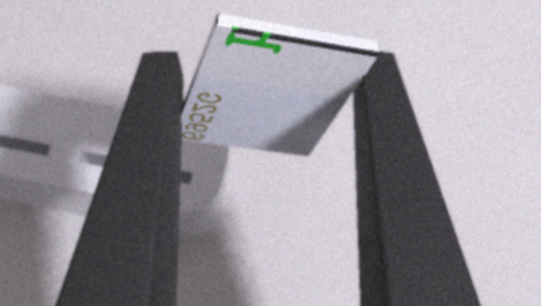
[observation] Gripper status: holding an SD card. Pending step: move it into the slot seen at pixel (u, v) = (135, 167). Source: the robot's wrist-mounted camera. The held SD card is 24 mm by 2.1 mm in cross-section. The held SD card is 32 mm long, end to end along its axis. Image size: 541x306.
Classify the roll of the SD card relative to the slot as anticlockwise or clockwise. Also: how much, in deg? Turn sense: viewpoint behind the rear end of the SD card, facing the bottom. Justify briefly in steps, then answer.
Across its bottom, its midline runs from [172, 133] to [307, 151]
Matched to the slot, that would run from [175, 121] to [307, 163]
So it's rolled about 11° anticlockwise
So: 11° anticlockwise
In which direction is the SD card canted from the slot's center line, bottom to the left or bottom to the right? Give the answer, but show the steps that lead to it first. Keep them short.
Bottom at [241, 142]
30 mm back along its center line: [296, 41]
If it were straight, that would be at [240, 47]
The difference has a component of 56.6 px to the right
At about 7.03 px/mm, that's 56.6 / 7.03 = 8.1 mm
Its rear end leans asin(8.1 / 30) = 16° that way, so its bottom points to the left
So: left
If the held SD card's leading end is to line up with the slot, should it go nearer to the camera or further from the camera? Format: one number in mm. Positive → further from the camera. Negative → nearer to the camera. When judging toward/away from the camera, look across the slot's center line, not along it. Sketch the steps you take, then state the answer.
Bottom at [241, 142], slot at [135, 167]
Gap along the axis ≈ 31.5 mm
Pushed straight in, it lands at [242, 210]
Its miss has a component of 62.3 px nearer to the camera
Scale that way ≈ 4.5 px/mm
Offset = 62.3 / 4.5 = 13.8 mm
So: 13.8
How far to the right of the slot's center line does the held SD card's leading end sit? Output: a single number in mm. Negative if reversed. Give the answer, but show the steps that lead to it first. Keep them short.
Bottom at [241, 142], slot at [135, 167]
Gap along the axis ≈ 31.5 mm
Pushed straight in, it lands at [242, 210]
Its miss has a component of 98.6 px to the right
Scale that way ≈ 4.82 px/mm
Offset = 98.6 / 4.82 = 20.5 mm
So: 20.5
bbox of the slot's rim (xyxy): [78, 150, 193, 184]
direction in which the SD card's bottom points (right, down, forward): [-0.28, 0.62, 0.73]
